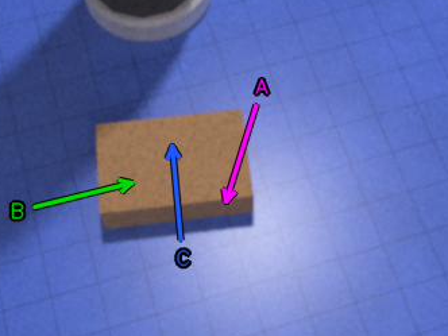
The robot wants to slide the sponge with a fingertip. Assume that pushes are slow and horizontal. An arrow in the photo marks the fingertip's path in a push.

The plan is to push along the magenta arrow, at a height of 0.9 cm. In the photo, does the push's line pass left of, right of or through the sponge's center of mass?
Right of it

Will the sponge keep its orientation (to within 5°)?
No
